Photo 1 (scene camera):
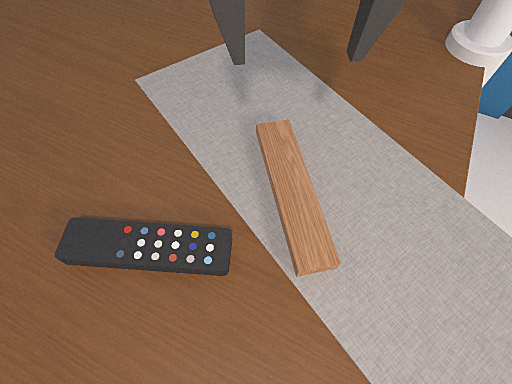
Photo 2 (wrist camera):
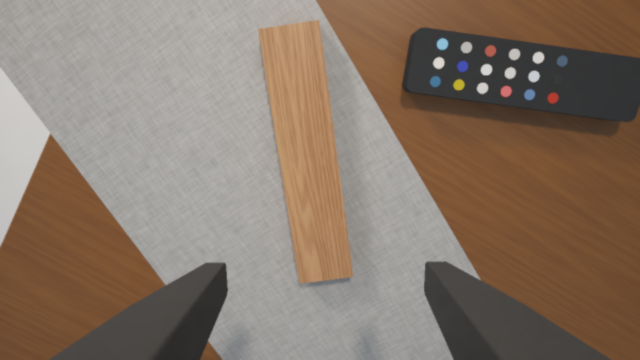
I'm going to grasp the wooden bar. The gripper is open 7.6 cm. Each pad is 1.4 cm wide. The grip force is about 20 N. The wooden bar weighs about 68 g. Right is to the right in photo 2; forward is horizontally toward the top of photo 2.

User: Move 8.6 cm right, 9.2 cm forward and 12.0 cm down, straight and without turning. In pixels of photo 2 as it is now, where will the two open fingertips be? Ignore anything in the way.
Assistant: (401, 59) and (522, 57)

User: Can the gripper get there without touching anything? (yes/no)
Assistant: yes

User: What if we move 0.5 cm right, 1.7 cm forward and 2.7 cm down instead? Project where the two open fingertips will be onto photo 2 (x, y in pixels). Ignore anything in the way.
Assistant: (249, 215) and (421, 214)

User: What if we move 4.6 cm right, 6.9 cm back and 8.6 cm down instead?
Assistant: (337, 318) and (457, 318)

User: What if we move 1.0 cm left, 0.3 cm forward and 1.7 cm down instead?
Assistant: (212, 253) and (391, 252)

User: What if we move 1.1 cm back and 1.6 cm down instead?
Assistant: (237, 285) and (413, 284)

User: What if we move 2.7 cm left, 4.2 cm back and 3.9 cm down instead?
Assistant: (196, 320) and (346, 319)

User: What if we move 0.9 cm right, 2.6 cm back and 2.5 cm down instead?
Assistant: (263, 306) and (428, 305)

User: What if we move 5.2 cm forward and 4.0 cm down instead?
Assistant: (242, 133) and (408, 131)
